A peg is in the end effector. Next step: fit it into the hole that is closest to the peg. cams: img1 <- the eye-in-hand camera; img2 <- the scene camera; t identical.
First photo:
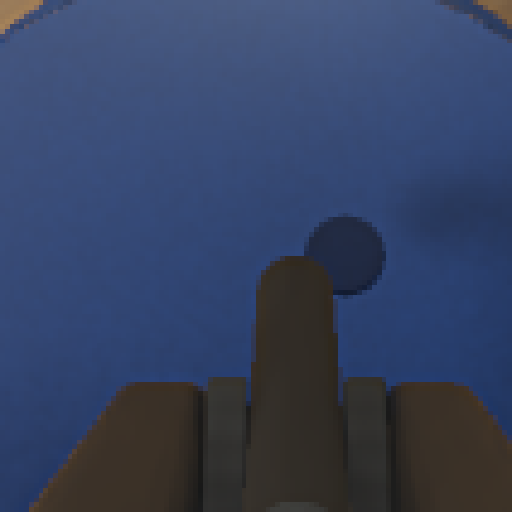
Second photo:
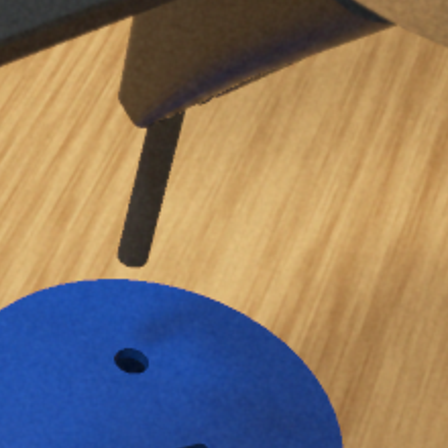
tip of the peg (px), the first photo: [295, 292]
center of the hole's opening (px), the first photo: [345, 256]
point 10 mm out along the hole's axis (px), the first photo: [347, 284]
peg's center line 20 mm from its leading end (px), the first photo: [295, 371]
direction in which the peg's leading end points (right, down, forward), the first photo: [0.00, -0.07, 1.00]
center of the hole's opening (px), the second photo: [131, 361]
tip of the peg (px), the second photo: [132, 258]
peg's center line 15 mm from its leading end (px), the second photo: [151, 178]
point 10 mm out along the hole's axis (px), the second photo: [143, 313]
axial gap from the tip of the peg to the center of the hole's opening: 21.2 mm
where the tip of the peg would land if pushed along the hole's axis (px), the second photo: [108, 362]
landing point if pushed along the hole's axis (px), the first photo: [295, 230]

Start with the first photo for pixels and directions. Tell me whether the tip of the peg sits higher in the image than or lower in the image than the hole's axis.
higher

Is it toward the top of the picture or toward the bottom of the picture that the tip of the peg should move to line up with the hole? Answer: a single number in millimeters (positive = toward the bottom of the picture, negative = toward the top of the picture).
1.6
